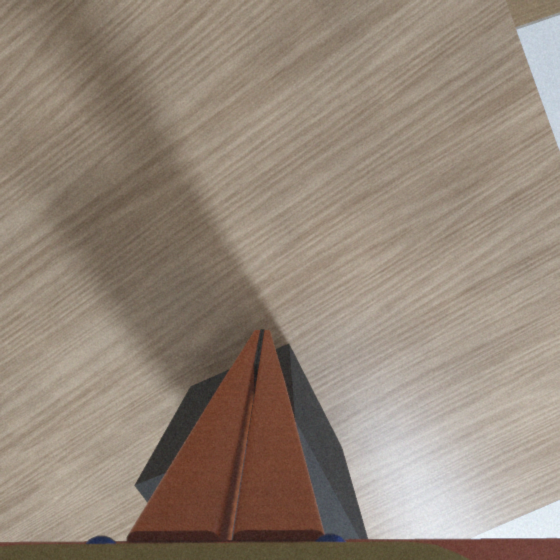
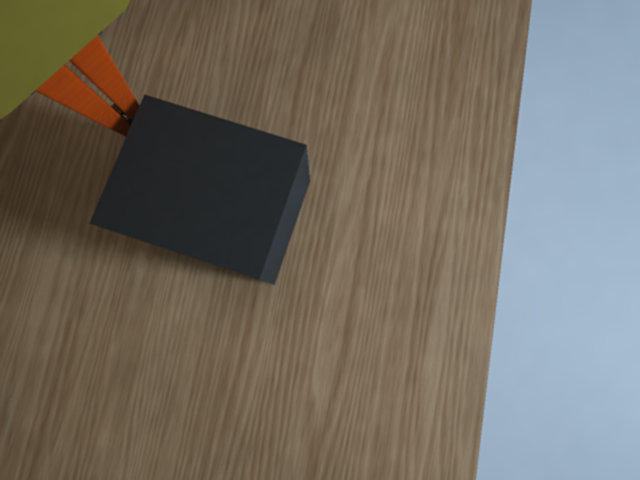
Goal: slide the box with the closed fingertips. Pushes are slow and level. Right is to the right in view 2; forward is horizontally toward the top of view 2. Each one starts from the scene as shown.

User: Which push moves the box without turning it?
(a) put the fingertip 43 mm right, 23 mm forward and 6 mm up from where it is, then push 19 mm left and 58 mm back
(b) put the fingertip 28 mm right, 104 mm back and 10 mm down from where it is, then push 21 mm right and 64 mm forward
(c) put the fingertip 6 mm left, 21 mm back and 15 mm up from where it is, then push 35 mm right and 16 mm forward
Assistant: (b)

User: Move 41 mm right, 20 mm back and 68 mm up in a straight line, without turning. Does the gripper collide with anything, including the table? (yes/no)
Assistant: yes

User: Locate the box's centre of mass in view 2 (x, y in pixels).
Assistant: (216, 199)
